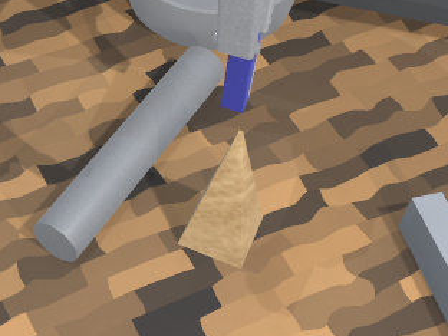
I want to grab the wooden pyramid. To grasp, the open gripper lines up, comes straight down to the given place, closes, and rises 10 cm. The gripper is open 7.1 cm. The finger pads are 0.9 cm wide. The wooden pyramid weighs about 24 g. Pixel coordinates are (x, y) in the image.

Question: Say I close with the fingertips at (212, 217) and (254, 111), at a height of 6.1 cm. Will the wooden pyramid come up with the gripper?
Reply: Yes.
